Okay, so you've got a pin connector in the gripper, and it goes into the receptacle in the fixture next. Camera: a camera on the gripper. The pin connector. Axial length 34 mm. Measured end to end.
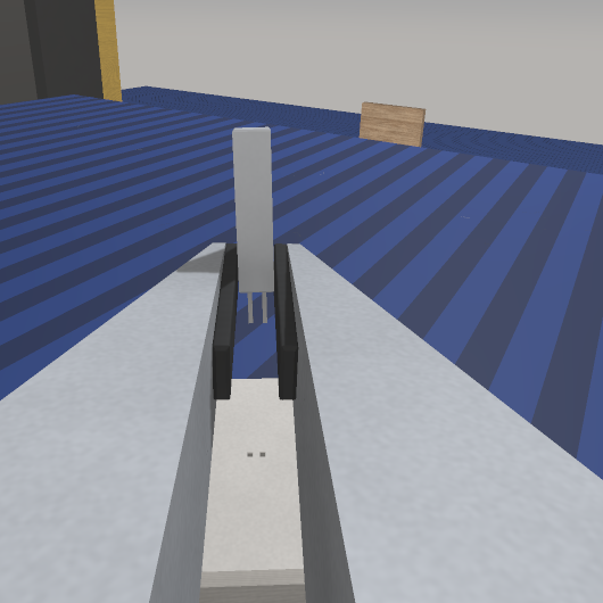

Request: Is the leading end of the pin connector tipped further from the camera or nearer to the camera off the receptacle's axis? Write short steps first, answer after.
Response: If it were straight, the pin connector would be seen about 59° from end-on
It's seen about 64° from end-on
Its tail end leans 64 - 59 = 5° further from the camera, so its leading end points nearer to the camera
Answer: Nearer

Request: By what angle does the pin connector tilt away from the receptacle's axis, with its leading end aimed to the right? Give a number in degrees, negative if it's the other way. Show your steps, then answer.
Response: Leading end at x=257, y=322
30 mm back along its center line: x=252, y=154
If it were straight, that would be at x=260, y=158
The difference has a component of 7.9 px to the left
At about 6.23 px/mm, that's 7.9 / 6.23 = 1.3 mm
Its tail end leans asin(1.3 / 30) = 2° that way, so its leading end points to the right
Answer: 2

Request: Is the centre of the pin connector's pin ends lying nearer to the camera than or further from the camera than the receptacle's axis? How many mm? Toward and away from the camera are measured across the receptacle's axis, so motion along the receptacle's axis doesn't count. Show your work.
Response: Leading end at x=257, y=322, receptacle at x=256, y=454
Gap along the axis ≈ 31.4 mm
Pushed straight in, it lands at x=256, y=456
Its miss has a component of 2.5 px nearer to the camera
Scale that way ≈ 3.7 px/mm
Offset = 2.5 / 3.7 = 0.7 mm
Answer: Nearer, 0.7 mm

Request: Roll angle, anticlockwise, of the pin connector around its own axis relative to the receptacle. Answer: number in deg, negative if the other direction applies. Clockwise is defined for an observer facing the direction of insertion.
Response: -2
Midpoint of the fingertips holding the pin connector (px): x=256, y=263
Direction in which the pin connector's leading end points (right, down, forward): [0.02, 0.95, 0.30]
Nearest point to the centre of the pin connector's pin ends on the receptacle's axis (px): x=257, y=320
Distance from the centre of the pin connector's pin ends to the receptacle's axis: 0.7 mm
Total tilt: 6 deg
